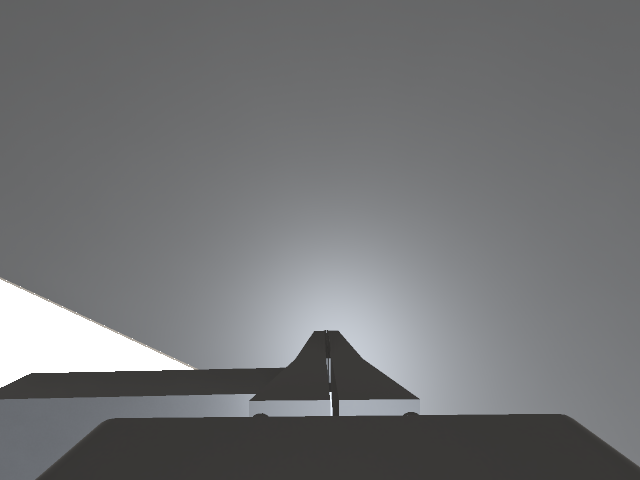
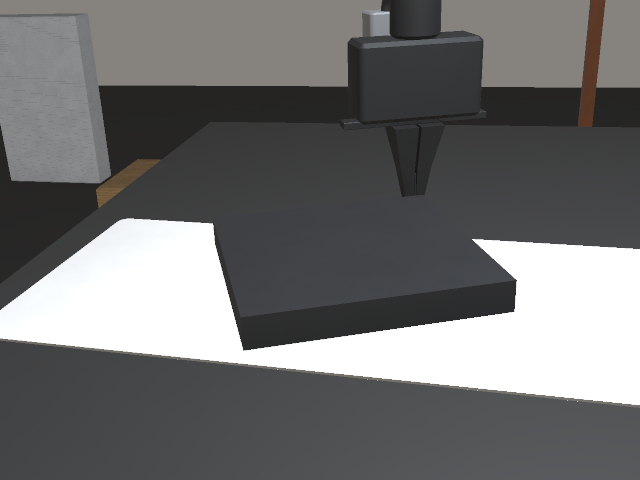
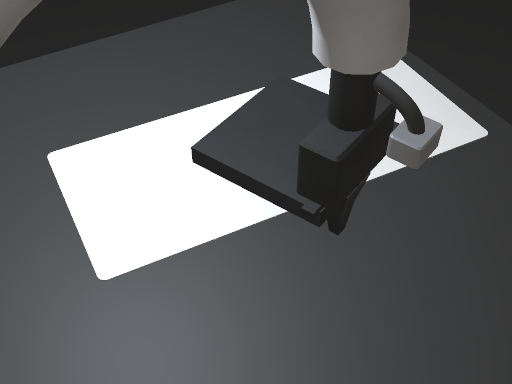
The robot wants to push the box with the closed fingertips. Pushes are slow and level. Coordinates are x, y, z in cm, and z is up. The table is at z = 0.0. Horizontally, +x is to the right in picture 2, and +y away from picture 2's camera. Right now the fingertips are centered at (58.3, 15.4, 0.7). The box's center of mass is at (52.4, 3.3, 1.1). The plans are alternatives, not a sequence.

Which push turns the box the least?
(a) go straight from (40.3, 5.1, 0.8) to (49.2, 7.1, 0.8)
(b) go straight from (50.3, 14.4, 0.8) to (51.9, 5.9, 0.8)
(b)

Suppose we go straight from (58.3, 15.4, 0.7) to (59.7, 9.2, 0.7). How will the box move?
It slides, and turns clockwise by about 15° (seen from above).

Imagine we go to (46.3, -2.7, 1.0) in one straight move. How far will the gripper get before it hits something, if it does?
About 1.8 cm

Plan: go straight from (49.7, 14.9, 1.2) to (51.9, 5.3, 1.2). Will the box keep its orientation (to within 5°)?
Yes.

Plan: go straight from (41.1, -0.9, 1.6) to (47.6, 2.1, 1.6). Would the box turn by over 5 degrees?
No.

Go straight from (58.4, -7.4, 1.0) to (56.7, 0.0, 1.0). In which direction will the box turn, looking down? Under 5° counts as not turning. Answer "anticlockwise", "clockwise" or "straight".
anticlockwise
